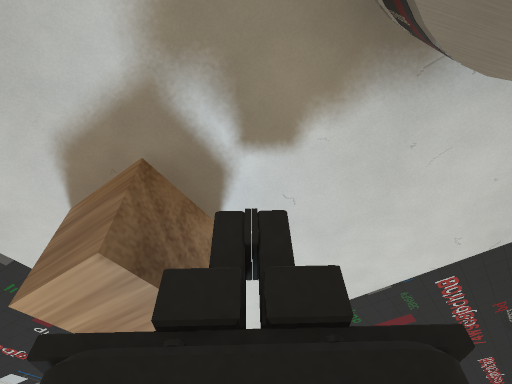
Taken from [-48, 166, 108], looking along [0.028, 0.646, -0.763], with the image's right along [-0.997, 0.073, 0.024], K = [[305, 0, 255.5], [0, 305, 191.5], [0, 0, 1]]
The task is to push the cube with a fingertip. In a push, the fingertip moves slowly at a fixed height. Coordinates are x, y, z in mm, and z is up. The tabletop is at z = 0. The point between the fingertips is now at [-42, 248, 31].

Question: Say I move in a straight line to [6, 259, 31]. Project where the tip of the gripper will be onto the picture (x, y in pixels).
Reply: [133, 254]

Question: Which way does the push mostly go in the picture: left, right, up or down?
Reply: left

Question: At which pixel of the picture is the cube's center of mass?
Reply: [132, 258]

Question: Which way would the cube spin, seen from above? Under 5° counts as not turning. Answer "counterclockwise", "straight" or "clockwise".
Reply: counterclockwise

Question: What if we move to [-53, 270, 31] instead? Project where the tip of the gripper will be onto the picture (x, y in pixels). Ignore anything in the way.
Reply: [283, 262]

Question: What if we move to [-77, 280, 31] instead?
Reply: [339, 272]
